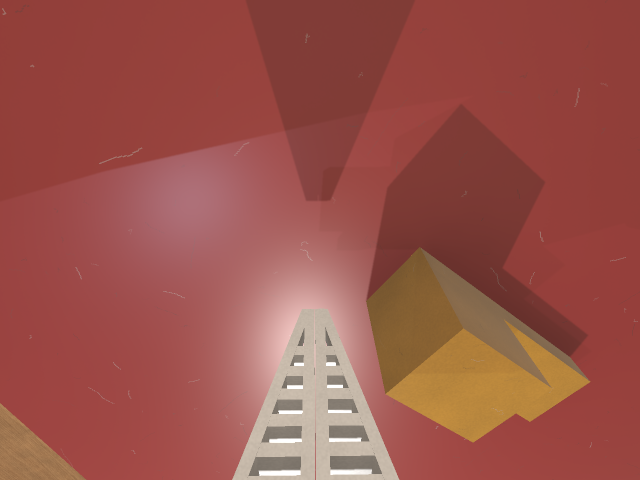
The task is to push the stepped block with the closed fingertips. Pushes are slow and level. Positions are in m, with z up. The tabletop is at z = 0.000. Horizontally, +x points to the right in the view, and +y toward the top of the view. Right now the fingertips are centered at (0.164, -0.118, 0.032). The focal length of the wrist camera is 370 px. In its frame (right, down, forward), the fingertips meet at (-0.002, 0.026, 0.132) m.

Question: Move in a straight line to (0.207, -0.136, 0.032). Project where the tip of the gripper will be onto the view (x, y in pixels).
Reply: (427, 350)

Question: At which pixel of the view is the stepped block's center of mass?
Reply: (467, 346)

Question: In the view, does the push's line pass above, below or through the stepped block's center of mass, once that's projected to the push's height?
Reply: Through it

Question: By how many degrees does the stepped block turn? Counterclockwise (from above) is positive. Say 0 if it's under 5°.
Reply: 0

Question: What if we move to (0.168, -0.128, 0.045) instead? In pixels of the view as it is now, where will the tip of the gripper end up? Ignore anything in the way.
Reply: (328, 360)
